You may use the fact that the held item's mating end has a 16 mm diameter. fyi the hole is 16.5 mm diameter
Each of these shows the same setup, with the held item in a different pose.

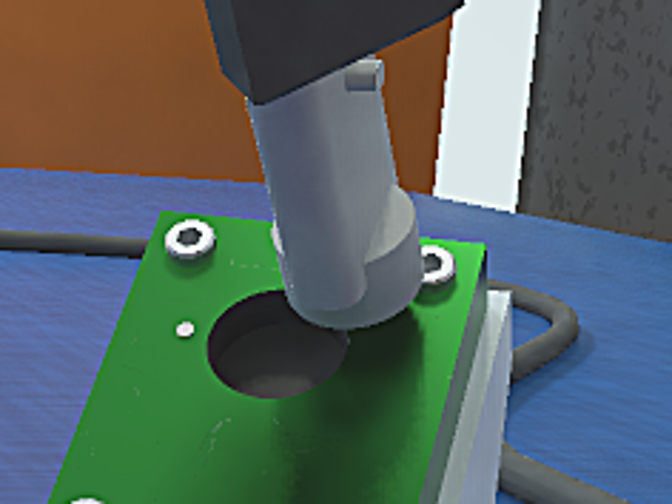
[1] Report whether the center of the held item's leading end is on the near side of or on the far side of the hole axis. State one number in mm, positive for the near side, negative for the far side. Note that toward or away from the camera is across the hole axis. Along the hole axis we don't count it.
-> -4
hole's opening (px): (276,342)

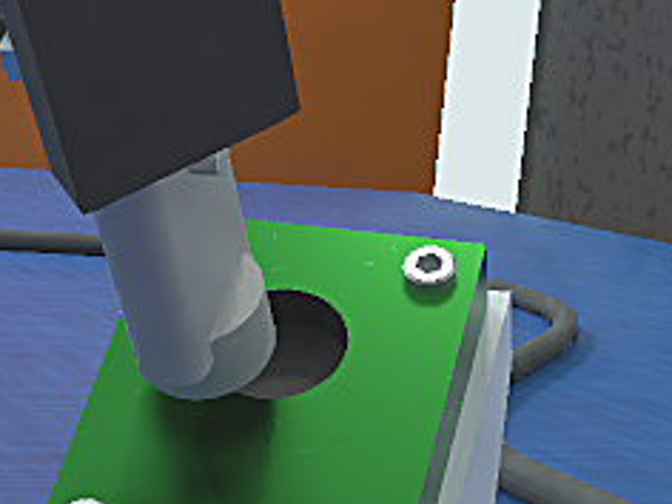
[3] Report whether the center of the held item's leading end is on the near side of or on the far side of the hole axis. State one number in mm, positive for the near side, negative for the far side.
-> 2
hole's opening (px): (276,342)

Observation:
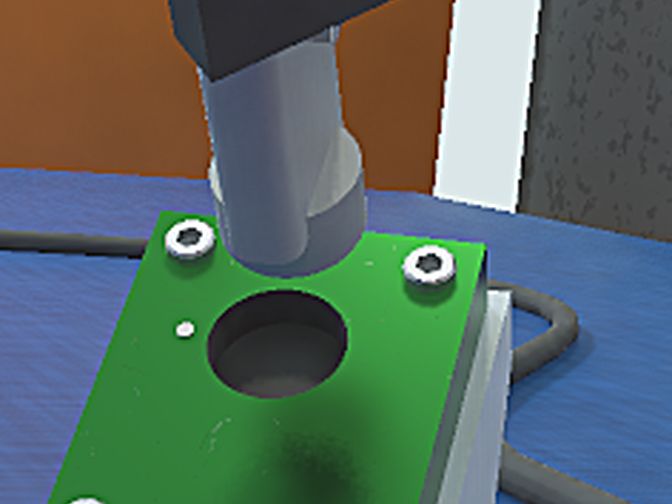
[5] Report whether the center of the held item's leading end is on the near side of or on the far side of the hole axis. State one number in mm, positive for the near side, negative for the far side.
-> -1
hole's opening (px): (276,342)

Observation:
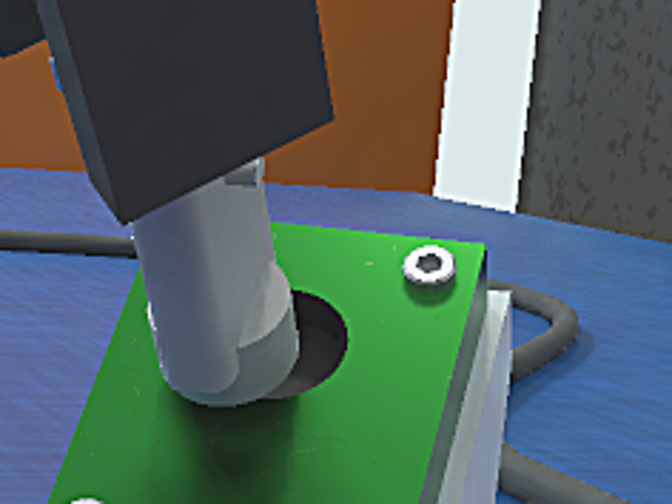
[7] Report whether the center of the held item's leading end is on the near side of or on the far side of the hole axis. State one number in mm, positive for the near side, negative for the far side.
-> 2
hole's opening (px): (276,342)

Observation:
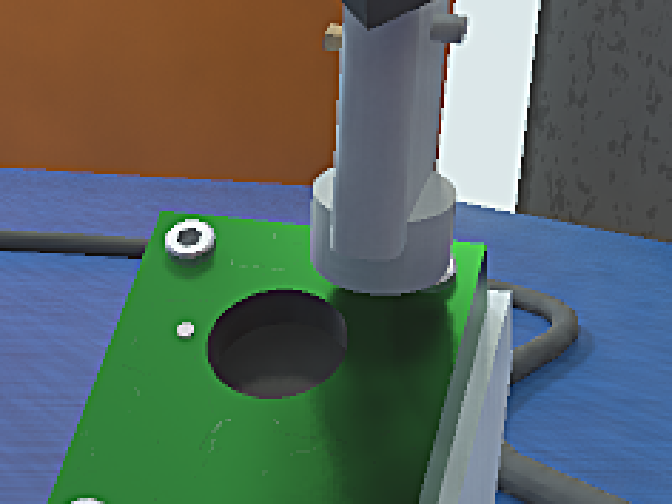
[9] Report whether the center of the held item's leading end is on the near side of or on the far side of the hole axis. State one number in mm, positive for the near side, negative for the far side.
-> -6
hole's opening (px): (276,342)

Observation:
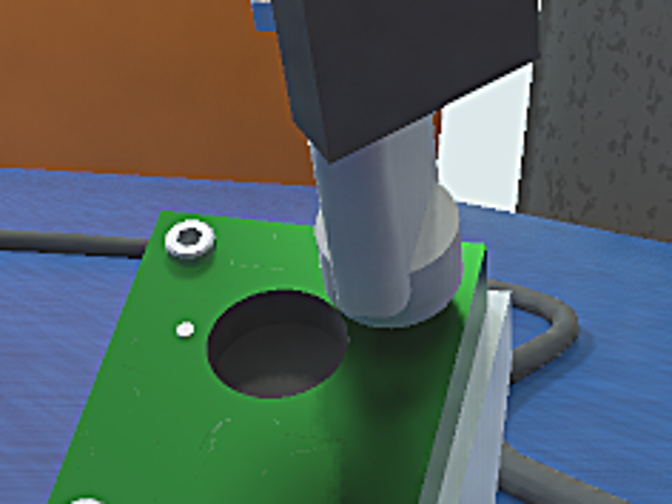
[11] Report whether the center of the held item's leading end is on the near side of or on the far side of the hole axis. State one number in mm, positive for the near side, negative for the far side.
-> -5
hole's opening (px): (276,342)

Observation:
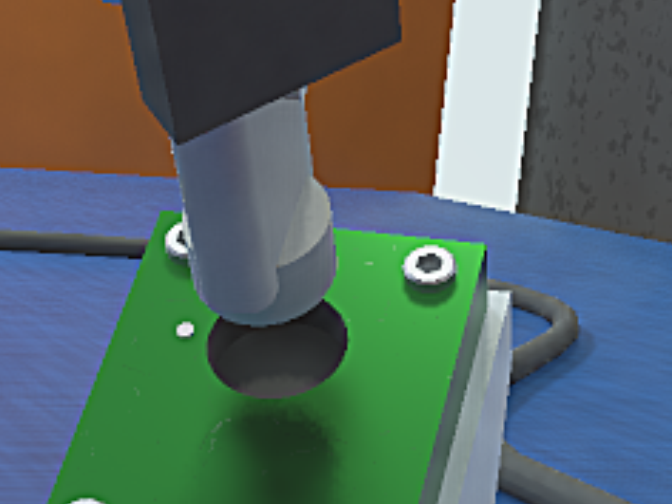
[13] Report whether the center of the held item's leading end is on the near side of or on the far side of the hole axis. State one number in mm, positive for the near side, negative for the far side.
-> 0
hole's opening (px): (276,342)

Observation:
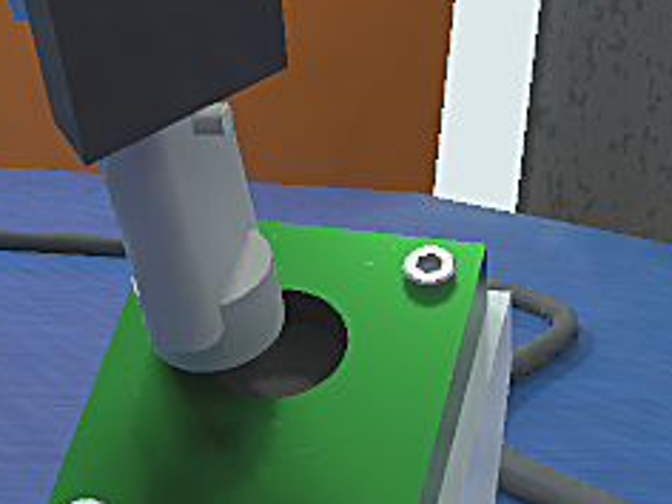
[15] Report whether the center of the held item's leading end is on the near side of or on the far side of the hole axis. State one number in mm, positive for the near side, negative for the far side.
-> -3
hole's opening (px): (276,342)
